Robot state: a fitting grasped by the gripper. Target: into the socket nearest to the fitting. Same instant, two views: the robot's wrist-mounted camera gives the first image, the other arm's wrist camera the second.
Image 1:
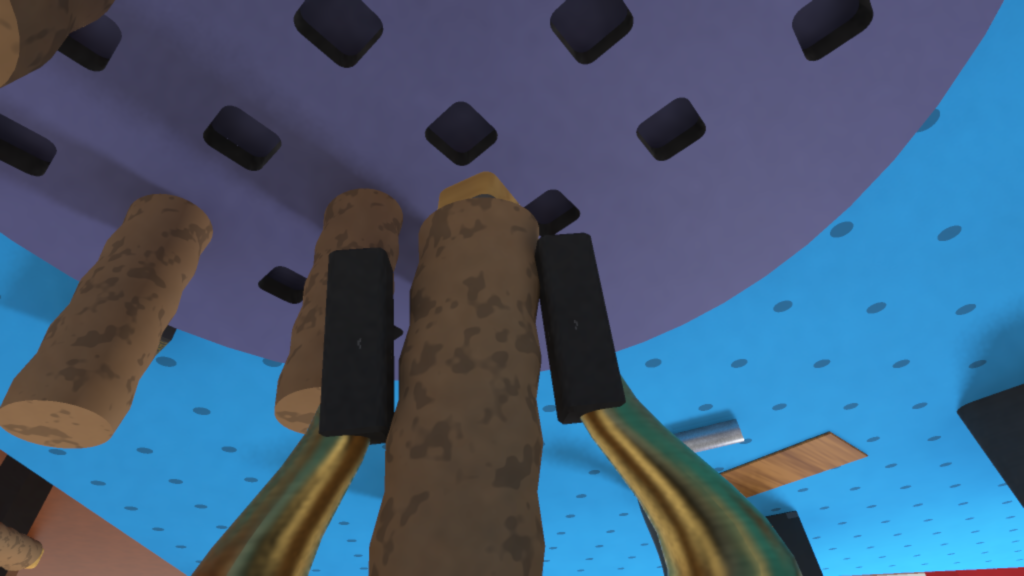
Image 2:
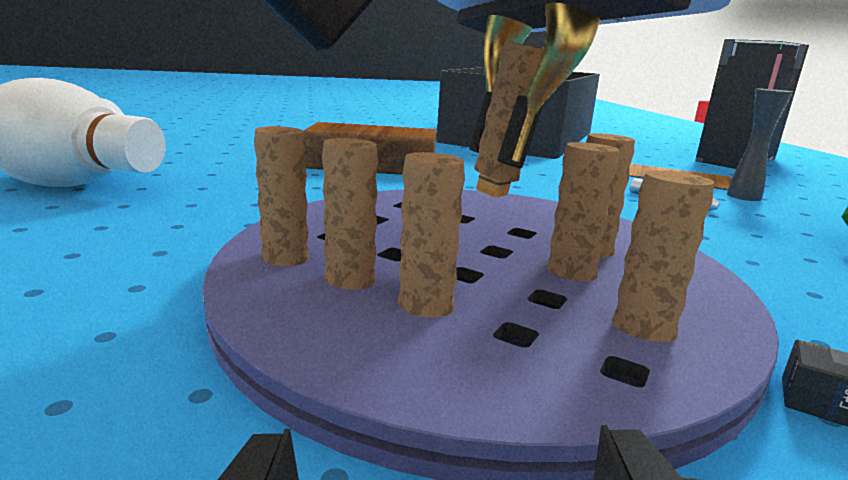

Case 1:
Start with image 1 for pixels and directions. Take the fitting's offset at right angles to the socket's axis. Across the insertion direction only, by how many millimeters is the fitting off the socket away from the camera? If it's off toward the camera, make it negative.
-3.3 mm
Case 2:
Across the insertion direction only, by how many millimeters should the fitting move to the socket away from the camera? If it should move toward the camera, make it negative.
+3.3 mm
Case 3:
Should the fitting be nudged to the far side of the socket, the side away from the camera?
Yes
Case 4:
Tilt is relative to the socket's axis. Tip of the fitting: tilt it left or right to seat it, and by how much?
Left by 4.0°
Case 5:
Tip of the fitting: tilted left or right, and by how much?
Right by 4.0°
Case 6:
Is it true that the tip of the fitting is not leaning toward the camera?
No
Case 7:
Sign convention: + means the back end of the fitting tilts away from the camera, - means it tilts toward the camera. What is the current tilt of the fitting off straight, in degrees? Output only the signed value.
+6.9
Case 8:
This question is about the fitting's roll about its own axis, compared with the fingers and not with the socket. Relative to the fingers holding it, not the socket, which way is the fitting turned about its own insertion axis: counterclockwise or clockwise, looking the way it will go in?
Counterclockwise
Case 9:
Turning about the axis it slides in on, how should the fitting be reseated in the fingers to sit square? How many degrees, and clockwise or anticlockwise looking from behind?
32.4 degrees clockwise
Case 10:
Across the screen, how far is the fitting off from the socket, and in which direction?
3.1 mm to the right
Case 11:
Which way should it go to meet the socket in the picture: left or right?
Left
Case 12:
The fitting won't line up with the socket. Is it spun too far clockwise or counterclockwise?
It's spun 10.3° too far clockwise.
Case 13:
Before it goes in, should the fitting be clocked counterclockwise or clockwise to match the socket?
counterclockwise
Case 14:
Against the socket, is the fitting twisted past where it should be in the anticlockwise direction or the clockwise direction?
clockwise
